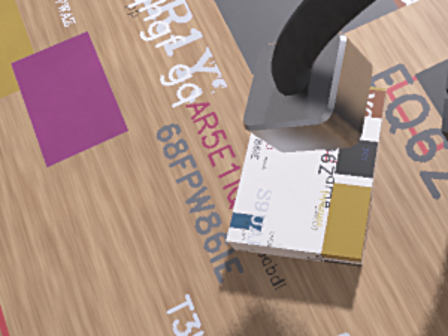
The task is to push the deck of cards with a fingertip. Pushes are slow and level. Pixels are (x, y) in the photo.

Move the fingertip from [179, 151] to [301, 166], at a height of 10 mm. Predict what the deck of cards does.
It slides along with almost no turn.
